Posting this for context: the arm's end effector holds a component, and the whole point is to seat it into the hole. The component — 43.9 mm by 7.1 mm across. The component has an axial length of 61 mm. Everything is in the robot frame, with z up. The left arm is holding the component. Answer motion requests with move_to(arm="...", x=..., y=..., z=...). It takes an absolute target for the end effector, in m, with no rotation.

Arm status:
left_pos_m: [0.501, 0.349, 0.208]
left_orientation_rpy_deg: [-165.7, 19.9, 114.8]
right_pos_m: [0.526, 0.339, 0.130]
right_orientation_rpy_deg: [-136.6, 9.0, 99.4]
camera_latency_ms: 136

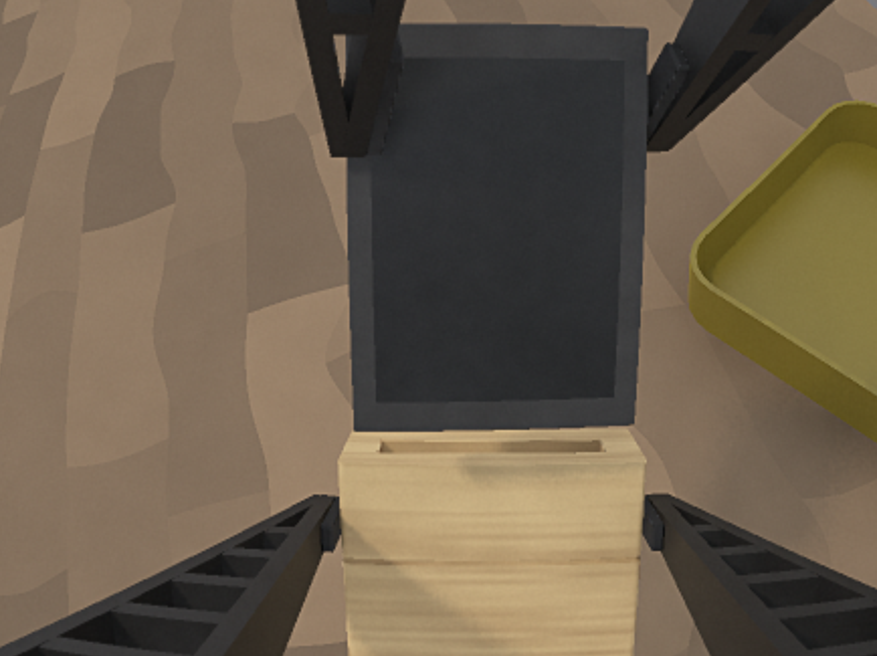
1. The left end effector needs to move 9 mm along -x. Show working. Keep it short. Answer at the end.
Now at [0.501, 0.349, 0.208]
Move by [-0.009, 0.000, 0.000]
x: 0.501 - 0.009 = 0.492
y: 0.349 + 0.000 = 0.349
z: 0.208 + 0.000 = 0.208
So: move_to(arm="left", x=0.492, y=0.349, z=0.208)

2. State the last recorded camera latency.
136 ms
